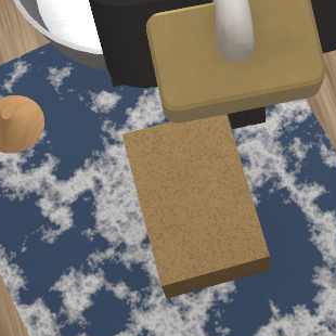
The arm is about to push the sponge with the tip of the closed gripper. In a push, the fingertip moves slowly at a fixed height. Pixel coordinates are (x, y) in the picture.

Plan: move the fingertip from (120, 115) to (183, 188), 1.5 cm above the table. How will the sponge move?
It slides along with almost no turn.
